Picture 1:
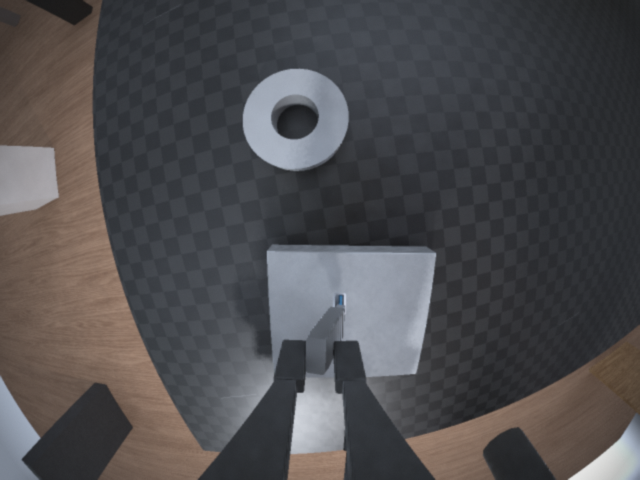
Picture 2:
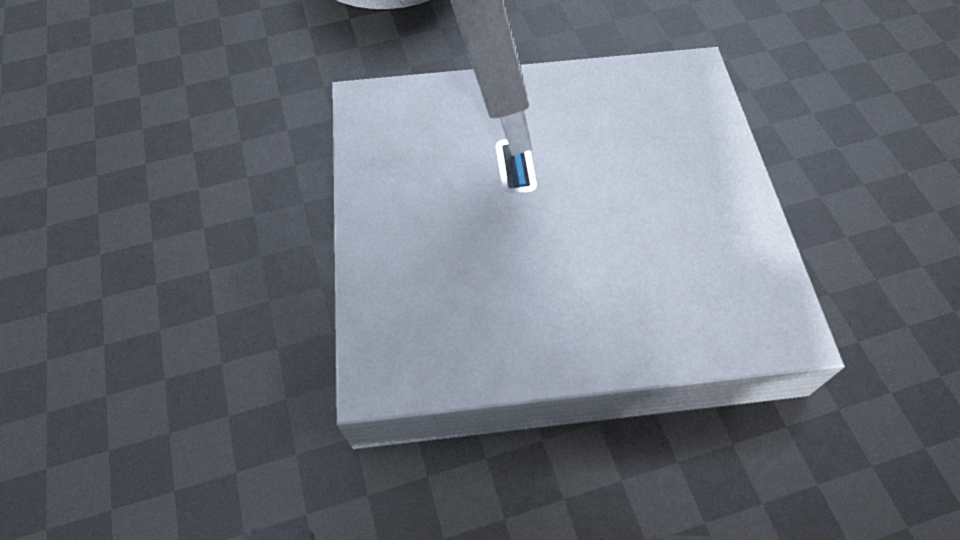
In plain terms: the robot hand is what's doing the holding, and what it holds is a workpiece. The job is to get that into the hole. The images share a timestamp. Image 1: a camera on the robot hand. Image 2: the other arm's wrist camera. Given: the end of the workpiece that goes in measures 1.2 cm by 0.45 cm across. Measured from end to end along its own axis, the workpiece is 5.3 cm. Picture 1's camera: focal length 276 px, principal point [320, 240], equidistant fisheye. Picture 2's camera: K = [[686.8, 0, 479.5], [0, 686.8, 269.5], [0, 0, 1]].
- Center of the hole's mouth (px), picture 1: [339, 304]
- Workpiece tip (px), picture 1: [340, 315]
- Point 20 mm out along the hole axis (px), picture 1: [341, 320]
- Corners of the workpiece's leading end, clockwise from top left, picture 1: [336, 304], [345, 305], [344, 325], [335, 325]
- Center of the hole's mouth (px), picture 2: [515, 165]
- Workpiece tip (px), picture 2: [518, 134]
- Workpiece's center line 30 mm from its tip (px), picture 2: [482, 10]
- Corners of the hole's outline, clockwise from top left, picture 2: [501, 144], [523, 142], [531, 186], [508, 189]
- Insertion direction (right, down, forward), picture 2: [0.01, 0.49, 0.87]
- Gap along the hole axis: 11.8 mm
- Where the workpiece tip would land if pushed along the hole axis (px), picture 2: [516, 169]
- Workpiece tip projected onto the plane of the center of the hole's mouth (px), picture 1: [339, 306]

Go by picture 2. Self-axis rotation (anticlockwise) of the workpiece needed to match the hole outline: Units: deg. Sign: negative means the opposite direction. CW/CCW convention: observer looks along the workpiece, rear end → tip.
0

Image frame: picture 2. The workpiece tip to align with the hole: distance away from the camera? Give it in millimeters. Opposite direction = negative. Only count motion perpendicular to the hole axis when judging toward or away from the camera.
+1.1

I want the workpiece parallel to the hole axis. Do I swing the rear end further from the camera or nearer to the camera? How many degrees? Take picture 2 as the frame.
Nearer, 7°

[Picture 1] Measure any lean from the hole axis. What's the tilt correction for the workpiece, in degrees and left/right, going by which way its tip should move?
12° left

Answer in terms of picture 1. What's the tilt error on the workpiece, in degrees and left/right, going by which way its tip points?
12° right
